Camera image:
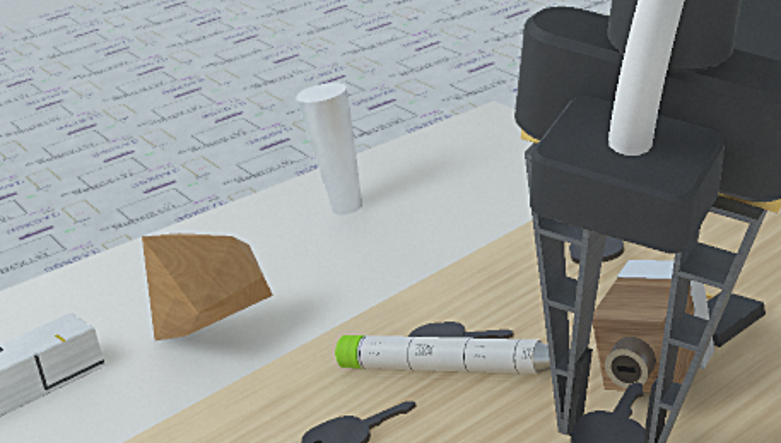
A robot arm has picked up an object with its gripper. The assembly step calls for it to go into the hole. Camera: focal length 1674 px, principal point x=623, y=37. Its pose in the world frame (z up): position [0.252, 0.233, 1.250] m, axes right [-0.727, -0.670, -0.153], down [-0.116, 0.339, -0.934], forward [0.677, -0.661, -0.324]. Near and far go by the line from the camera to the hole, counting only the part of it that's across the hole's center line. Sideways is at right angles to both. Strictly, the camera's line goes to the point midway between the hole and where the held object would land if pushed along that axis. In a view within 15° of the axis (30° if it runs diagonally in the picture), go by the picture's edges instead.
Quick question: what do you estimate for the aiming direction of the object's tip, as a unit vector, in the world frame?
[0.40, -0.92, 0.00]
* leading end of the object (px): x=639, y=384

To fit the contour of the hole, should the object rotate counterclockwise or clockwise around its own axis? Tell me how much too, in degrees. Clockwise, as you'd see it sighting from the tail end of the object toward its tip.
Can't tell exactly from this view: probably between 2.0 degrees clockwise and 28.0 degrees counterclockwise. A closer look or another angle would help.
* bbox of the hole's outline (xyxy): [616, 365, 635, 372]

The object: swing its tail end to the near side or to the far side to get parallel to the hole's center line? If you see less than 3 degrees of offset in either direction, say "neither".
neither

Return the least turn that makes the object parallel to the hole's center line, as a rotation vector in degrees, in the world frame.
[0, 0, -1]

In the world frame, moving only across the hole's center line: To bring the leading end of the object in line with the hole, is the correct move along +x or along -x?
+x
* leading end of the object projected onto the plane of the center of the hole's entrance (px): x=647, y=371
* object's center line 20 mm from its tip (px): x=622, y=413

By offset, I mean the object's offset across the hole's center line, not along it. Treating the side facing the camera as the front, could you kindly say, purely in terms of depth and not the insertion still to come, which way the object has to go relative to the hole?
Toward the back
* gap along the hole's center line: 9.6 mm

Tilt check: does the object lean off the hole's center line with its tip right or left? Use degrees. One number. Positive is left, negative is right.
0.8
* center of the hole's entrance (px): x=626, y=369
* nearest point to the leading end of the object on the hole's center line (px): x=617, y=382
